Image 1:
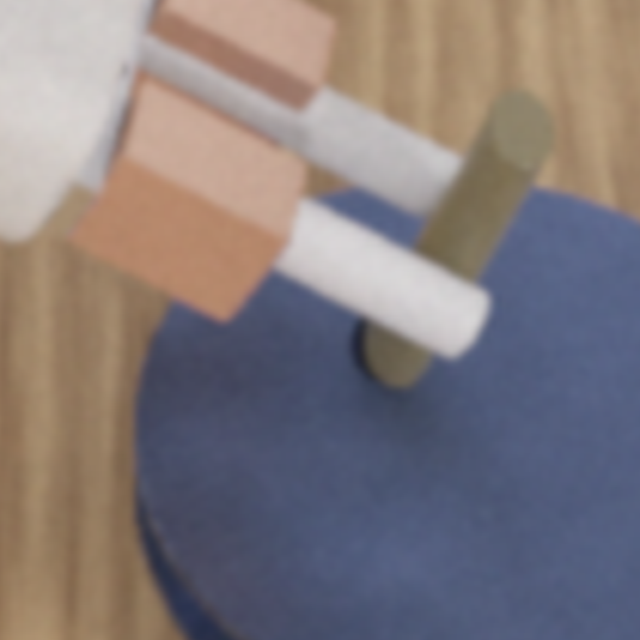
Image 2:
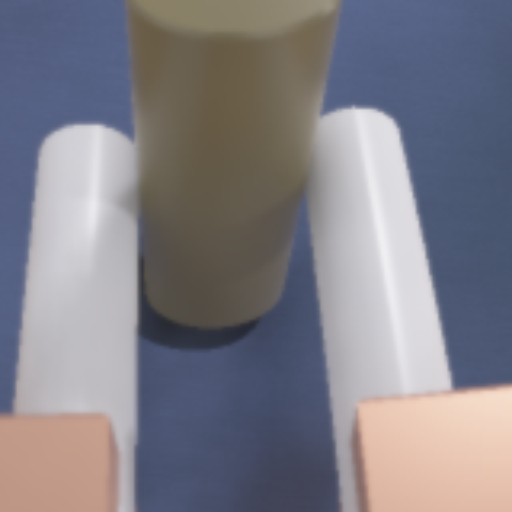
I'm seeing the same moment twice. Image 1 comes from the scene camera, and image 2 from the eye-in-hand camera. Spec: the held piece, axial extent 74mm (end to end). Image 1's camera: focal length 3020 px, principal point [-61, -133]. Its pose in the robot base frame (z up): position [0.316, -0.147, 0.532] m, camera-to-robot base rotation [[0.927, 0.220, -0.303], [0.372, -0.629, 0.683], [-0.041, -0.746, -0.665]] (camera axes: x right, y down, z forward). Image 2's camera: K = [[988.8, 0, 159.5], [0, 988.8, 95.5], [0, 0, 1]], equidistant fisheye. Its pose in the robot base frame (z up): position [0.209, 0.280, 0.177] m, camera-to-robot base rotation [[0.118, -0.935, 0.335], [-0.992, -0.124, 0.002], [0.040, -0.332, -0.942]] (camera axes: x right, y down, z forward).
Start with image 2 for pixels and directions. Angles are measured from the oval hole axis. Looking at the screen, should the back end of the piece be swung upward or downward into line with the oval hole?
downward

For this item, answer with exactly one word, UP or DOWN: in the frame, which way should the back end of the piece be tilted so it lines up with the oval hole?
DOWN

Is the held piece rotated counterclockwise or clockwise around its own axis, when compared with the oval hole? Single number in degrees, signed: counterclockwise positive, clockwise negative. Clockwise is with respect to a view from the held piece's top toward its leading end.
10

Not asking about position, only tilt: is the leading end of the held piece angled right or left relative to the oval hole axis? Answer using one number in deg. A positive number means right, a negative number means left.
3

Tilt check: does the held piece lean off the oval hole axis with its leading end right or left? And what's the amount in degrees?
3° right

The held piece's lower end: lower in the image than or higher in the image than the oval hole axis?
Higher

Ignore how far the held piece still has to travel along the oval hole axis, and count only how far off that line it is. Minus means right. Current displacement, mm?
-4.3 mm

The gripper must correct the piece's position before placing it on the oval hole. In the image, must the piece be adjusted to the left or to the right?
To the left
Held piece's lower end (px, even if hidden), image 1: [396, 348]
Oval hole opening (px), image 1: [392, 338]
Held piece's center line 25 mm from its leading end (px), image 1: [436, 276]
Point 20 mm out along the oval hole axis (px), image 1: [398, 278]
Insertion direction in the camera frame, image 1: [0.04, 0.75, 0.67]
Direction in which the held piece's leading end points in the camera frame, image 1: [-0.24, 0.71, 0.66]
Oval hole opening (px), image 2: [187, 297]
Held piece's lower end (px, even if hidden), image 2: [214, 288]
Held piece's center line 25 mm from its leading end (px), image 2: [220, 215]
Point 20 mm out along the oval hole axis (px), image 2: [196, 279]
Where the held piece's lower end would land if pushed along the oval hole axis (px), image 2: [213, 290]
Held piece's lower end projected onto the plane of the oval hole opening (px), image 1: [395, 354]
